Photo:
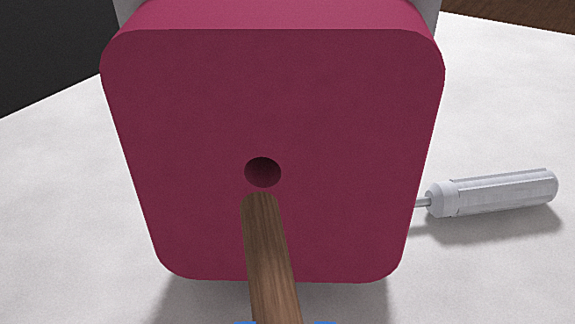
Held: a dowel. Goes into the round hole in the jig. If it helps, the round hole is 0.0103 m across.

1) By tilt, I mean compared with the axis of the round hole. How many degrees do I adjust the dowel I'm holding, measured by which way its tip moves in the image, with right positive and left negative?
10°
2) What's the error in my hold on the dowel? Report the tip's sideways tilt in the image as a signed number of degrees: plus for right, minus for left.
-10°
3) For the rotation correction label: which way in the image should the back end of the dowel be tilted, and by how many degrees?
Left, 10°
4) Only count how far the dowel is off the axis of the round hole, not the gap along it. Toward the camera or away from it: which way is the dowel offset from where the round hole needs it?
Toward
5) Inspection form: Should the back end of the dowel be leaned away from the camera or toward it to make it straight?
The back end should be leaned 2° away from the camera.
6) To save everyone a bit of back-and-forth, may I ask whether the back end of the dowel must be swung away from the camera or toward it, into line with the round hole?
Away
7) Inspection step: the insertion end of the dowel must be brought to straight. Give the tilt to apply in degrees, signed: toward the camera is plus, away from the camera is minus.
2°
